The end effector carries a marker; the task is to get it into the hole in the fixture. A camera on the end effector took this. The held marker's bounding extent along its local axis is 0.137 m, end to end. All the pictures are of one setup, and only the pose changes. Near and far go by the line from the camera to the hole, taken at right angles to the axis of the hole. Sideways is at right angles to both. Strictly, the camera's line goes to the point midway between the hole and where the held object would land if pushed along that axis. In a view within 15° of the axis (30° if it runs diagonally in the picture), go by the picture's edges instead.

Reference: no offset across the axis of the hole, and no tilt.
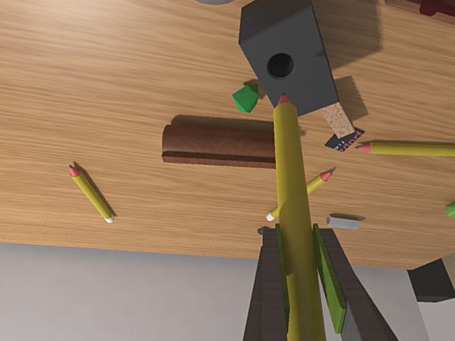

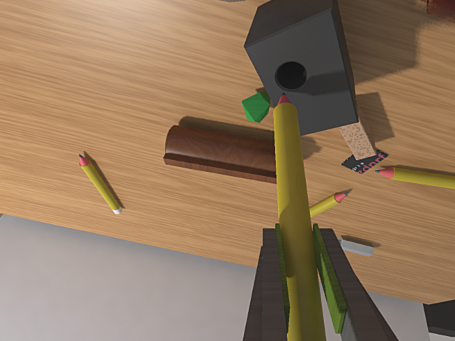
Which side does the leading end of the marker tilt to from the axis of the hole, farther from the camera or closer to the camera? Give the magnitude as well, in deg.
0.0°
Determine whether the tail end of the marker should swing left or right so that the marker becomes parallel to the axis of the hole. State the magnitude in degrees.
8.4° left

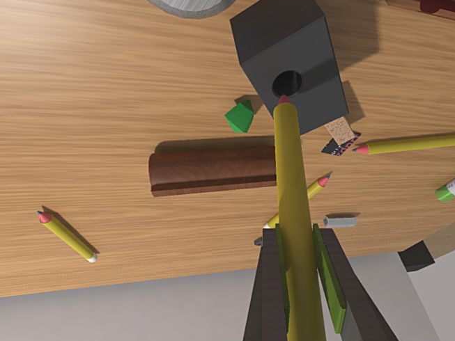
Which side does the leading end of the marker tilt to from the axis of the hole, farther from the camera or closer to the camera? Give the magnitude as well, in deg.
4.4° farther
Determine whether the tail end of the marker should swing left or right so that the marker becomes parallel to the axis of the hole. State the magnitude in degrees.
8.7° right

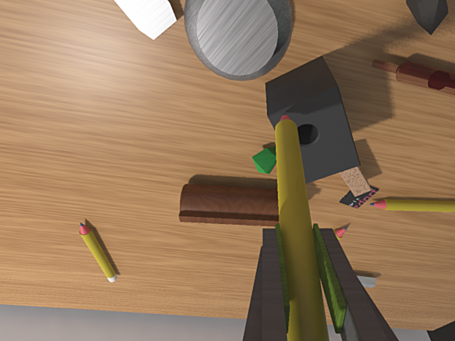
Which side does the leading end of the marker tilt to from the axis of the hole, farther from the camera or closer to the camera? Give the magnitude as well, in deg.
0.7° closer
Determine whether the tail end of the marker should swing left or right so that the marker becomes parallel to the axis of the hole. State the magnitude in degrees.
1.7° right

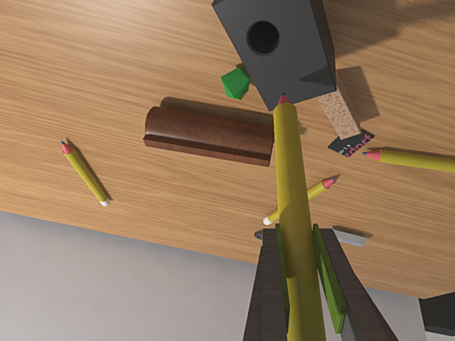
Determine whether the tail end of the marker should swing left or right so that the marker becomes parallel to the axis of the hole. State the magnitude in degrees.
8.0° left

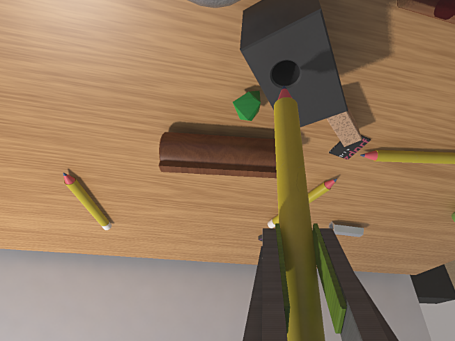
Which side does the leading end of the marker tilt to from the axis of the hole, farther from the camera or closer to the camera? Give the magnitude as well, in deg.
3.0° closer
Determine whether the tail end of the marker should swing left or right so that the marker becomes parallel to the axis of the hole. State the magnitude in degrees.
0.5° right

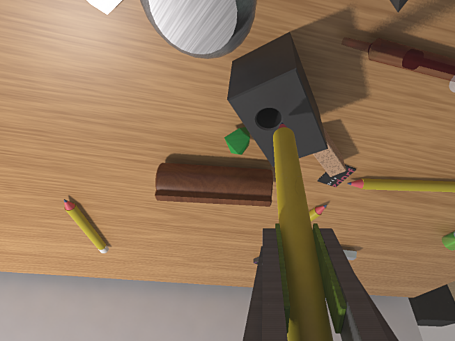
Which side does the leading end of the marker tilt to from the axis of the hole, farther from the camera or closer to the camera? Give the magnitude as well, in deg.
10.0° farther

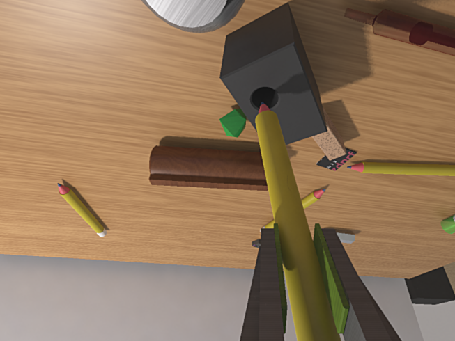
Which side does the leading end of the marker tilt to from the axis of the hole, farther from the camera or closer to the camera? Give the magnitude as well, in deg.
3.8° farther
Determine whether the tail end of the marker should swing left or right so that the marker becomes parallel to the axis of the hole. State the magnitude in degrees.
7.5° left
